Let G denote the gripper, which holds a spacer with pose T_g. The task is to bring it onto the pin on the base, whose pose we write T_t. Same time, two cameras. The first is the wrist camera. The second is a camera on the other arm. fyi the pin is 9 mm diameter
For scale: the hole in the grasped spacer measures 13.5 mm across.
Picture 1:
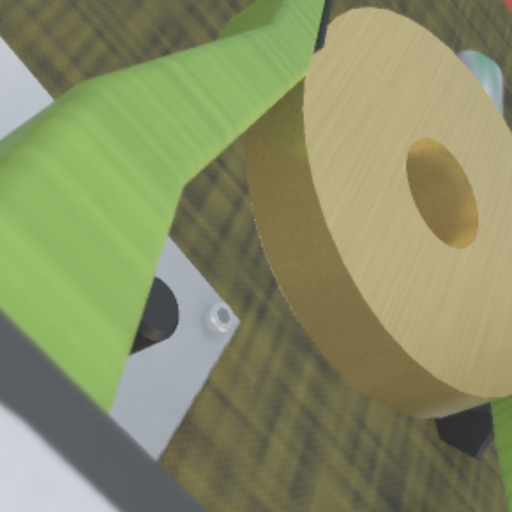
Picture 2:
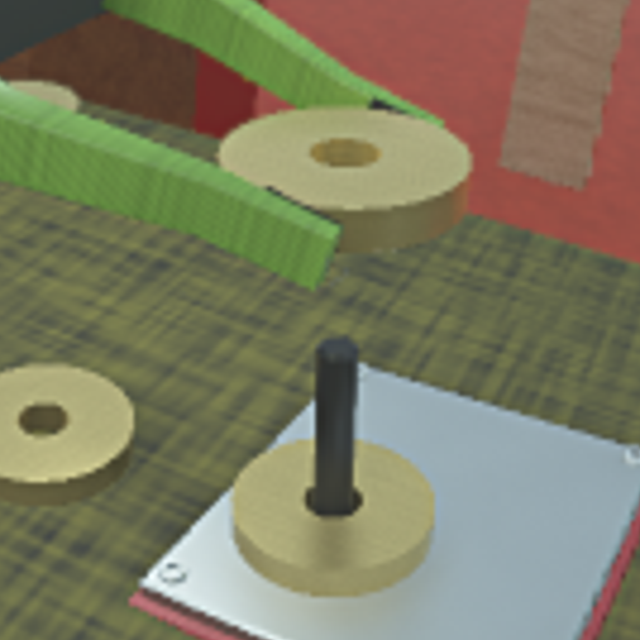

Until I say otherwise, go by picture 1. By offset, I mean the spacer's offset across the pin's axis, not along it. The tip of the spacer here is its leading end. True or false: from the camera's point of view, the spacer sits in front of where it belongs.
False
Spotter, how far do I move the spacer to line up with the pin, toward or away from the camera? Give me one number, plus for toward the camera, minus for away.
+3 mm
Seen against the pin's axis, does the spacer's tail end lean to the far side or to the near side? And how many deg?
0 degrees
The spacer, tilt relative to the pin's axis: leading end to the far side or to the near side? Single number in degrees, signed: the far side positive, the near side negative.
0
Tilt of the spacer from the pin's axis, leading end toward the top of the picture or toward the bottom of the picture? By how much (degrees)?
Up, 1 degree
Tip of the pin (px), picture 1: (158, 305)
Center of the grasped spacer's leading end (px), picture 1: (385, 218)
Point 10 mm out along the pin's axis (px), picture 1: (211, 279)
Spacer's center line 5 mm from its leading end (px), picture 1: (418, 203)
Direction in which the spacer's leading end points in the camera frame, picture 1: [-0.78, 0.40, 0.48]
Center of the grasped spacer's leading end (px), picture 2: (343, 194)
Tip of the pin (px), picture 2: (338, 345)
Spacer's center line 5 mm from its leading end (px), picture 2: (344, 170)
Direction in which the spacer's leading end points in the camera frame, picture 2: [-0.05, 0.87, 0.49]
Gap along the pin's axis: 36 mm
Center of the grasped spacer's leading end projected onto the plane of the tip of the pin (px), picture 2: (337, 354)
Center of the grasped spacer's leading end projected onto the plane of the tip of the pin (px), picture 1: (178, 314)
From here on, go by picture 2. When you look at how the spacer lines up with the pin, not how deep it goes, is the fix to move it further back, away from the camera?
Yes
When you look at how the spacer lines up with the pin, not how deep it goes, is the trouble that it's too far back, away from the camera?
No
